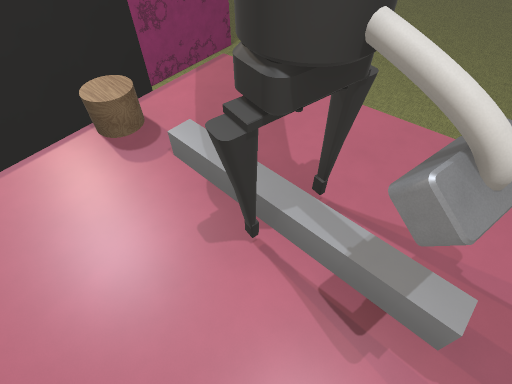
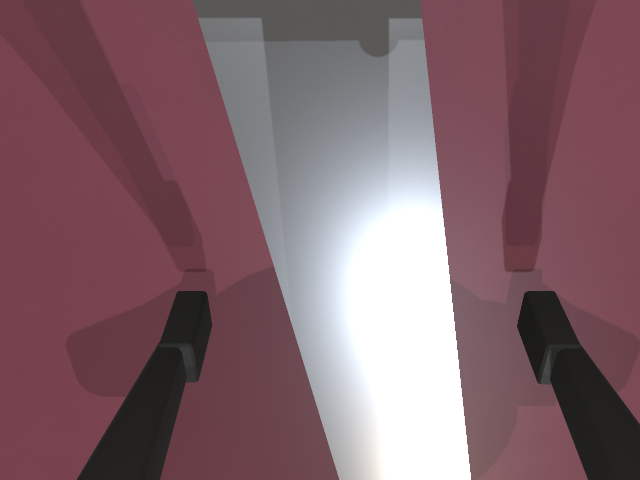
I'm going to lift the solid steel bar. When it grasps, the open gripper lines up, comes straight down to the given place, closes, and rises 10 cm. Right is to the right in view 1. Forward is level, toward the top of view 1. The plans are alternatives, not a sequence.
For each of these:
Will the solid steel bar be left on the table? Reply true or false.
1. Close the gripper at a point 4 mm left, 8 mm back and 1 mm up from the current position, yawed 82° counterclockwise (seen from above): true
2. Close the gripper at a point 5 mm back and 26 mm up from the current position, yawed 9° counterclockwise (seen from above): true
